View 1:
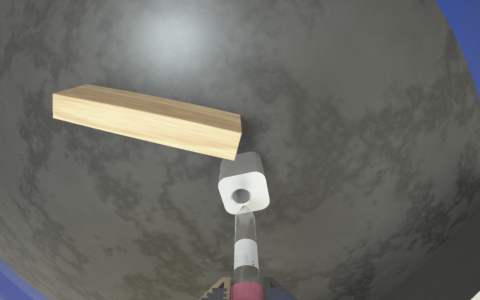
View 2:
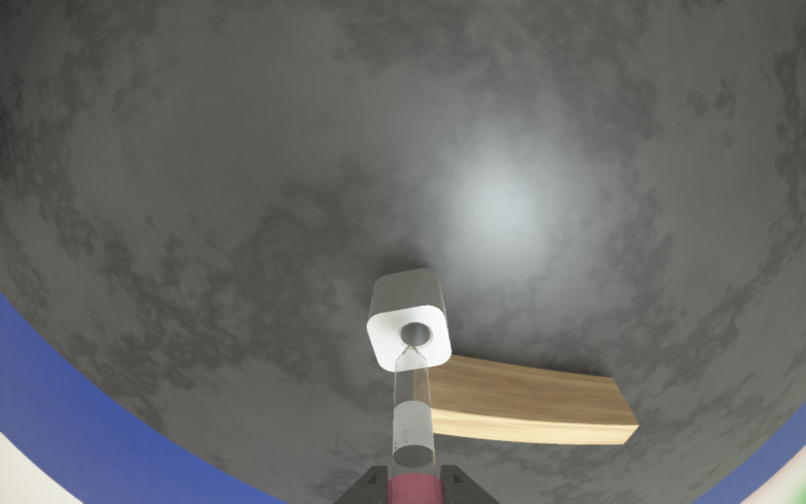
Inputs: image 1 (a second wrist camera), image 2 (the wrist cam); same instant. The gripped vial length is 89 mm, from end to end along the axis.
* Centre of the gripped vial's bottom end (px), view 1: [244, 206]
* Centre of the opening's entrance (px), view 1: [241, 197]
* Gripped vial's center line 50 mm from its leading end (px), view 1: [245, 252]
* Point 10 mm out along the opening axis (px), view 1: [241, 204]
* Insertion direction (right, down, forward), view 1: [-0.02, -0.39, 0.92]
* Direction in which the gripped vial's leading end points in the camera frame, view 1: [0.00, -0.40, 0.92]
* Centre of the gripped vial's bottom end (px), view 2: [410, 347]
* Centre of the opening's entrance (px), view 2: [415, 336]
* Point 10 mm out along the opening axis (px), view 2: [415, 348]
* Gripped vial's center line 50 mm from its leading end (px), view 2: [412, 424]
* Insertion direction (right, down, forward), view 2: [0.02, -0.41, 0.91]
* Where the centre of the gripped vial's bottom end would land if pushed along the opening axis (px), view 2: [410, 333]
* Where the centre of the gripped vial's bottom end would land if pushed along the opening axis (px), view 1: [244, 199]
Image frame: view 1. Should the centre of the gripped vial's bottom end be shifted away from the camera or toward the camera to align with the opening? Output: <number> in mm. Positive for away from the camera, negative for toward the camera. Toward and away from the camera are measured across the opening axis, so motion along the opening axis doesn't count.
-2
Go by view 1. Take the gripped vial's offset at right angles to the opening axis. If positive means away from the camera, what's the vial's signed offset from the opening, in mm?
+2 mm
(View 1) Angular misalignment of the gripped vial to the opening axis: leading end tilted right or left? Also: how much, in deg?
Right, 1 degree
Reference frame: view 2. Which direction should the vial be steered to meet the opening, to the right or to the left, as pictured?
It should be steered to the right.
